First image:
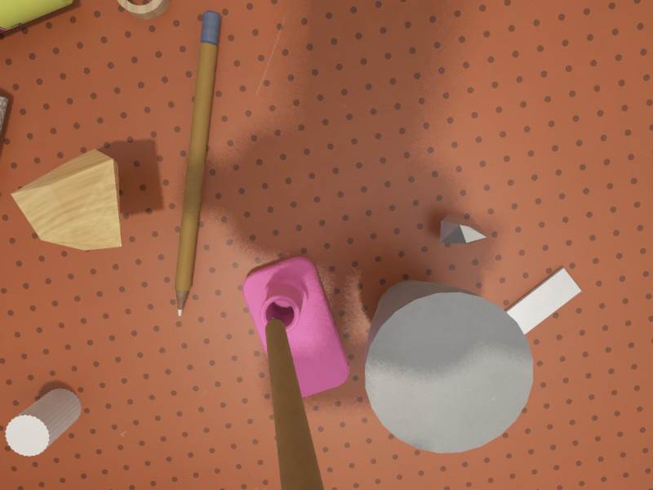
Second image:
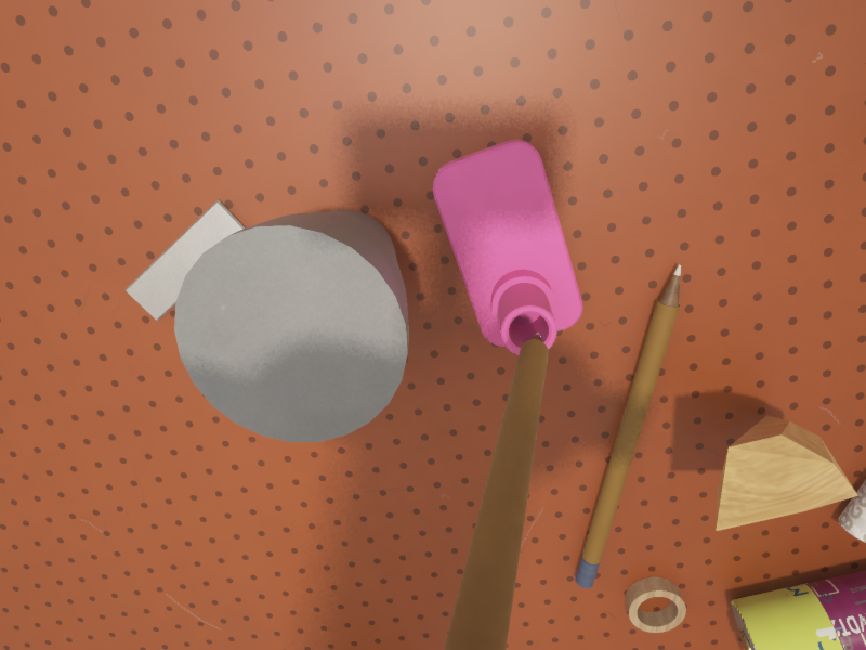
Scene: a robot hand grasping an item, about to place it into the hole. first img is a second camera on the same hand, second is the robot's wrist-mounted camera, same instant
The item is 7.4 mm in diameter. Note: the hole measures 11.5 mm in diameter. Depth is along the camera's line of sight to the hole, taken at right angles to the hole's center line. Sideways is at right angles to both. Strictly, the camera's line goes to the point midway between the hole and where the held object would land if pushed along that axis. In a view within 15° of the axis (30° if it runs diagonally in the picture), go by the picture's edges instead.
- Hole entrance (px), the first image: [279, 315]
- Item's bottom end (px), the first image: [273, 318]
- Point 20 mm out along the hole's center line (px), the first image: [273, 330]
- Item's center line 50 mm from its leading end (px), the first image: [282, 370]
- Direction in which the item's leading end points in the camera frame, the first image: [-0.16, -0.14, 0.98]
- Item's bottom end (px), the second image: [537, 333]
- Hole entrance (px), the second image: [529, 332]
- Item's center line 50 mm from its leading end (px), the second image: [520, 422]
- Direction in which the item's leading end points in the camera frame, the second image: [0.23, -0.35, 0.91]
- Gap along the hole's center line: 2.3 mm
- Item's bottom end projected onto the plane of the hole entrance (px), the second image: [537, 330]
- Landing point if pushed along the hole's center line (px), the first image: [274, 316]

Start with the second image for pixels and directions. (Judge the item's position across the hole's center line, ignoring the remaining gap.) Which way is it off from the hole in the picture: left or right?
Right

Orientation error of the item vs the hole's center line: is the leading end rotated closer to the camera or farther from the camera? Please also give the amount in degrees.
Farther, 3°

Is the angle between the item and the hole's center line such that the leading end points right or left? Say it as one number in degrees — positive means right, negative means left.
9

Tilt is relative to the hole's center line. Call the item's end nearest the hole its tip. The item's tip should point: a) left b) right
a

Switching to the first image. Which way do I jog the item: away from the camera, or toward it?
toward

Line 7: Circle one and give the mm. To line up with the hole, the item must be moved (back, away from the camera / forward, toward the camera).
Forward, toward the camera, 1.4 mm

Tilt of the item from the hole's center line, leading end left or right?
Left

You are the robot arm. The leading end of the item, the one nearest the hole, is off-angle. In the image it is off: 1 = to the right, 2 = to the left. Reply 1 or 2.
2
